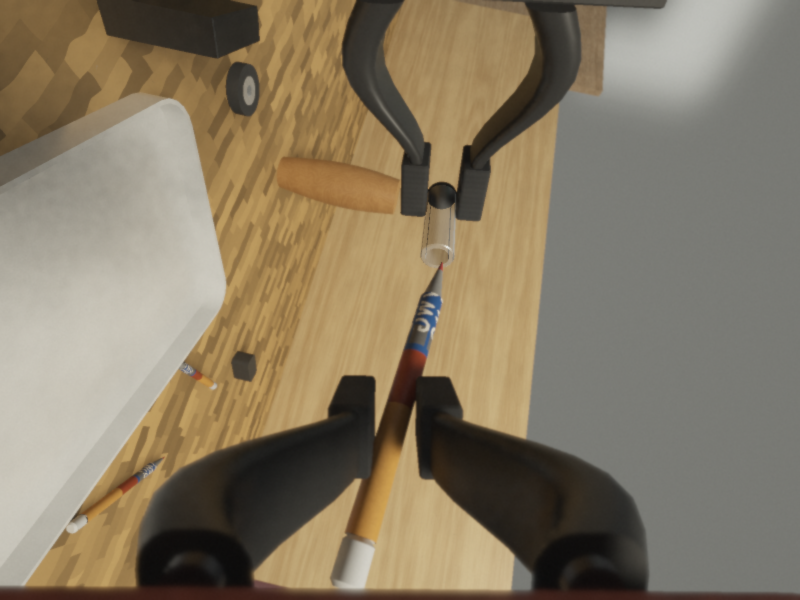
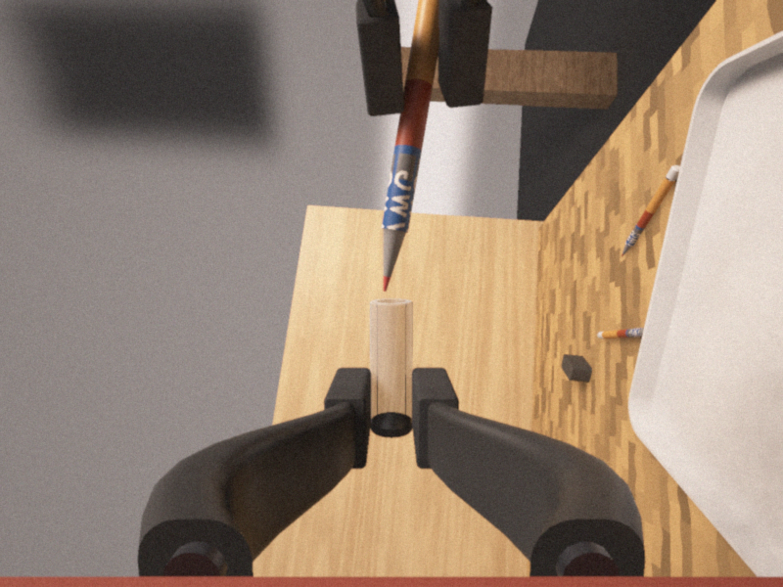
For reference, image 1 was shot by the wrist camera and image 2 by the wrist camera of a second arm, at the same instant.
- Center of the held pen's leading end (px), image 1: [442, 262]
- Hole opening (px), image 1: [437, 257]
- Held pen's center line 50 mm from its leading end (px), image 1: [401, 398]
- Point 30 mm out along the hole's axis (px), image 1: [431, 329]
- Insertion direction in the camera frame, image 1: [0.11, -0.77, 0.63]
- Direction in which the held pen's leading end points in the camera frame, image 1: [0.27, -0.75, 0.60]
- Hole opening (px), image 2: [391, 301]
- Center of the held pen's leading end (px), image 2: [384, 291]
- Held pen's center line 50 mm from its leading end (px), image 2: [416, 97]
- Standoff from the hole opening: 2.5 mm
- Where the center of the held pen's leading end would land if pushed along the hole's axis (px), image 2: [384, 301]
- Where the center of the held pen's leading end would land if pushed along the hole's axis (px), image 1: [442, 257]
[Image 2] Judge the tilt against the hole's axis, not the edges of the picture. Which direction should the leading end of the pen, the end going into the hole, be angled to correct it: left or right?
right
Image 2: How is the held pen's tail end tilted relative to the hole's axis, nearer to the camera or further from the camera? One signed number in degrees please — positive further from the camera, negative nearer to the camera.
0.9
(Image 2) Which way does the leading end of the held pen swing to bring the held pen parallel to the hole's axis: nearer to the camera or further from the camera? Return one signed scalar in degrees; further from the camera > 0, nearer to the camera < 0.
0.9
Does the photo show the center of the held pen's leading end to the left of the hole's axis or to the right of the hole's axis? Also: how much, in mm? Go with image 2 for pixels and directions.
Left, 1.8 mm
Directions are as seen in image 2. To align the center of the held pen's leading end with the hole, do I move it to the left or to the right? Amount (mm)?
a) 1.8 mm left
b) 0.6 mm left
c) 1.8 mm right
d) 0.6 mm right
c
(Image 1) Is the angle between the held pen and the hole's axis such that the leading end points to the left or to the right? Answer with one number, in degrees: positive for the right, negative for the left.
9.5
